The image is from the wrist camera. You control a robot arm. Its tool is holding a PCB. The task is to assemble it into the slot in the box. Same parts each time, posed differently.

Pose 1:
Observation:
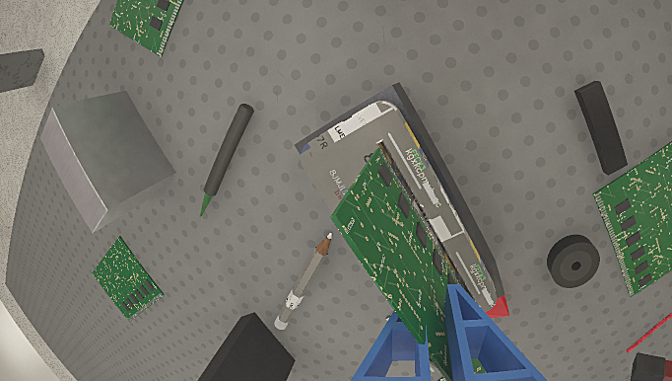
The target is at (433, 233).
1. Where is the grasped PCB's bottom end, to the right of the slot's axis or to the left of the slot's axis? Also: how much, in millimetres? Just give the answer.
0 mm
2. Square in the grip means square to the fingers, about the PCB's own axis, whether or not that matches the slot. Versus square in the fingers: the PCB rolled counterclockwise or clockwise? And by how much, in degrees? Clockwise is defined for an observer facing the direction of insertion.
30° counterclockwise

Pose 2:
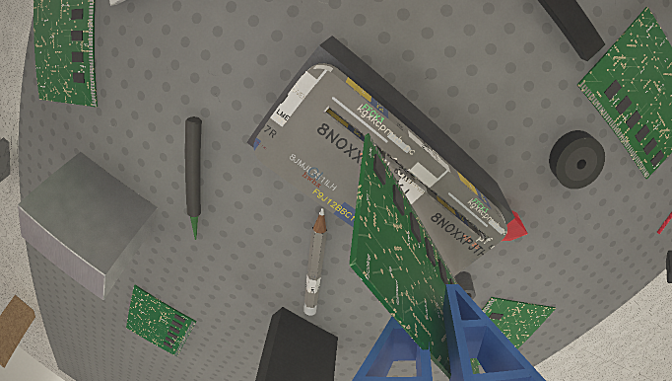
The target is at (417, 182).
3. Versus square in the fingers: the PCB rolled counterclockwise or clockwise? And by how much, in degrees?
27° counterclockwise

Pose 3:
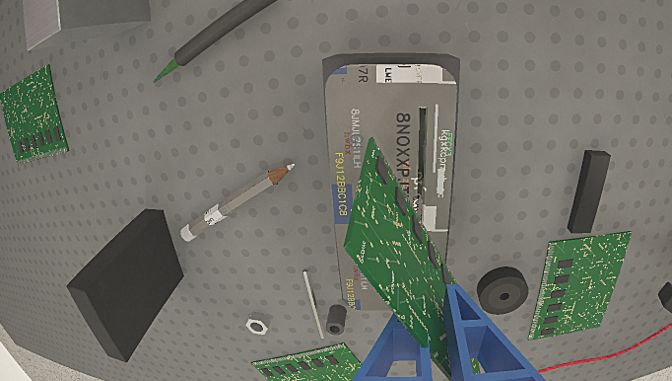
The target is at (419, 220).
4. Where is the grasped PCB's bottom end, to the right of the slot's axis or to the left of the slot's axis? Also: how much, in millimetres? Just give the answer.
2 mm right
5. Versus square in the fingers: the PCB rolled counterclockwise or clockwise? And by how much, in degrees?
28° counterclockwise

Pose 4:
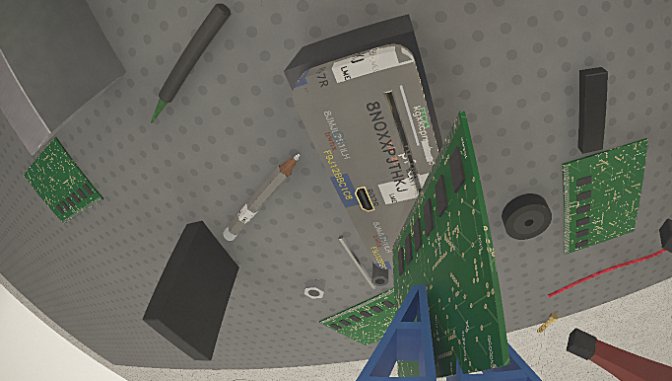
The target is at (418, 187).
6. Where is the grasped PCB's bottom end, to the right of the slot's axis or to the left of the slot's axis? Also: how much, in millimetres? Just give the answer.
0 mm
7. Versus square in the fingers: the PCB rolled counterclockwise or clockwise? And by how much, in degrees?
12° clockwise

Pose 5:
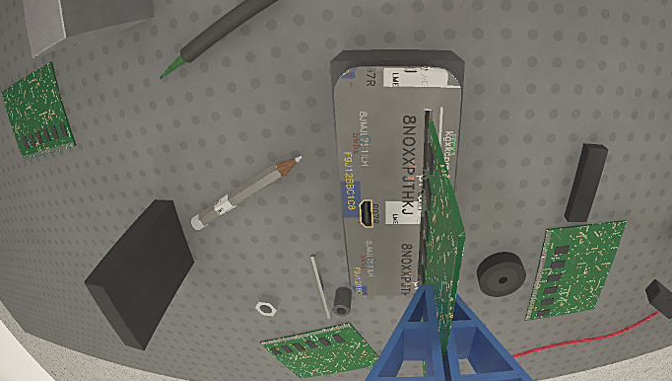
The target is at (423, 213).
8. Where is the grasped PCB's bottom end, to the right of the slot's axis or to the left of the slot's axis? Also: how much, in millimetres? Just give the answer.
0 mm
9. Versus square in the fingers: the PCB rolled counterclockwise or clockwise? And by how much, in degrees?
0°

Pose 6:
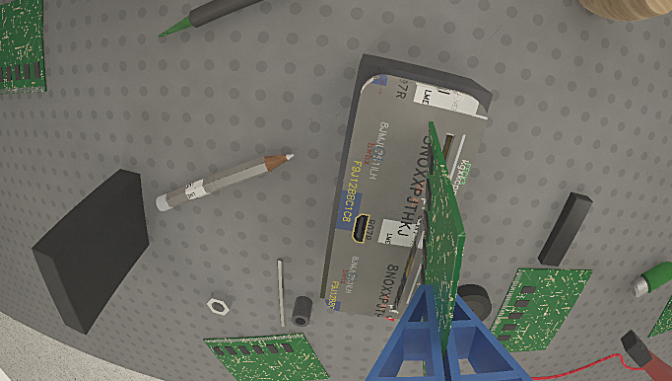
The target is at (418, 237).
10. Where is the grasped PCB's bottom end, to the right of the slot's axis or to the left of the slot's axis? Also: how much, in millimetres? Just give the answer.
4 mm right
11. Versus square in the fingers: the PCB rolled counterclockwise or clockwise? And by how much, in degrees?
0°

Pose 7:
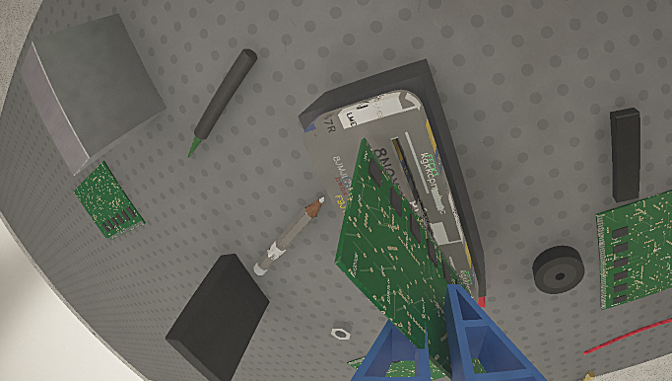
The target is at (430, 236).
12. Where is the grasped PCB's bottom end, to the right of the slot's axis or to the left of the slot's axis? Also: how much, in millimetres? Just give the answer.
3 mm left
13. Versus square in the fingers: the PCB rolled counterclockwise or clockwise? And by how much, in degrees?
31° counterclockwise

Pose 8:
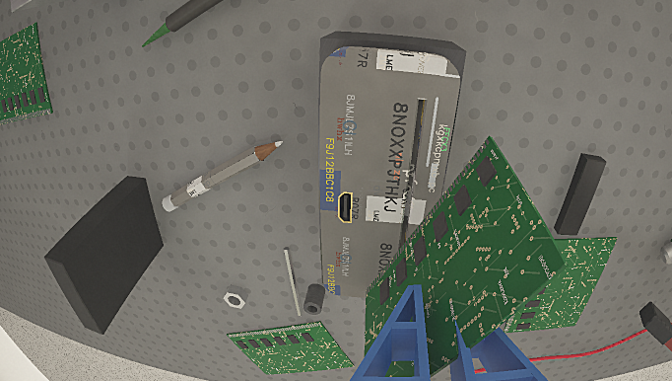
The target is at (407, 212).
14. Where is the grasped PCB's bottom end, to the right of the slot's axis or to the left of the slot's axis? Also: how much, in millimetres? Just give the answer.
5 mm right
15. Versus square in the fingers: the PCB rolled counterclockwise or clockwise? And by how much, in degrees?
31° clockwise
